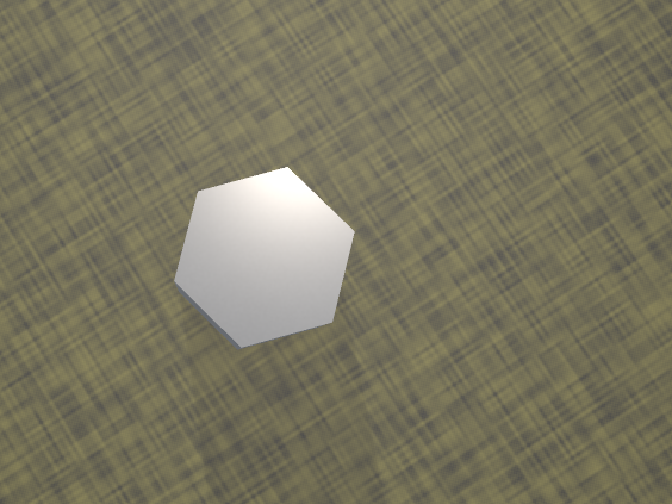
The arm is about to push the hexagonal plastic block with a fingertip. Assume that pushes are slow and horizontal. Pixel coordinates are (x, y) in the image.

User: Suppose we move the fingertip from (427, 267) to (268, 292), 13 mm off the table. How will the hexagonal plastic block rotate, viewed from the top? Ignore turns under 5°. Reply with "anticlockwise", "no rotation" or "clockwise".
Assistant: clockwise
